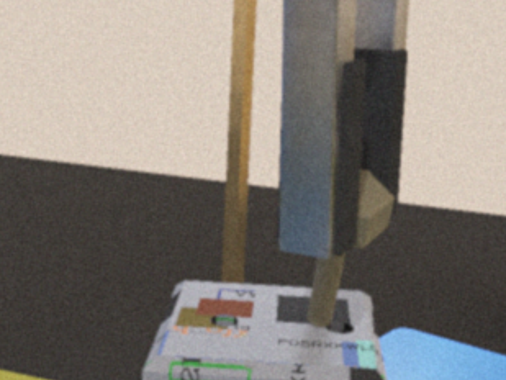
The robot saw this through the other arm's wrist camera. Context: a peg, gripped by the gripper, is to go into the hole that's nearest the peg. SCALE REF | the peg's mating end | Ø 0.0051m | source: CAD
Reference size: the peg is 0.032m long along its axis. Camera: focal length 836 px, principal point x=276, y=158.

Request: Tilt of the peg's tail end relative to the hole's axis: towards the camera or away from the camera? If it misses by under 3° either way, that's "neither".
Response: Towards

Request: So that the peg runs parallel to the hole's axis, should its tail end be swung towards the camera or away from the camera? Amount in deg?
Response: Away, 17°

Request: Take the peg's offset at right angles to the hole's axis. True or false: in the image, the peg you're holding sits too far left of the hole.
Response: True

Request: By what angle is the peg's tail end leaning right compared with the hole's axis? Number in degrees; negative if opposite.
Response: +6

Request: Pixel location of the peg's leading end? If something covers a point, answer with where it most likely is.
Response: x=318, y=321

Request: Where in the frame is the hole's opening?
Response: x=340, y=327

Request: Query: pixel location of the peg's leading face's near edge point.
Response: x=317, y=327

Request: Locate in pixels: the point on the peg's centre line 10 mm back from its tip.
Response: x=326, y=282

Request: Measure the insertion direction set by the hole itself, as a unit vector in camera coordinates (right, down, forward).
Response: [-0.05, 0.97, 0.22]

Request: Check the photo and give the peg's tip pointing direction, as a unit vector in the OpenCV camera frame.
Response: [-0.12, 0.85, 0.51]

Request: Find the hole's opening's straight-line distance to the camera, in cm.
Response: 17.2 cm

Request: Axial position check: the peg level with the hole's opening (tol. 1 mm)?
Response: Yes

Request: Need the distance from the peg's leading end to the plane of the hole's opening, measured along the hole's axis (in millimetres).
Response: 0.7 mm

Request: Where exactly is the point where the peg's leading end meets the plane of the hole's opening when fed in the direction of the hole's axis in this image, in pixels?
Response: x=318, y=324
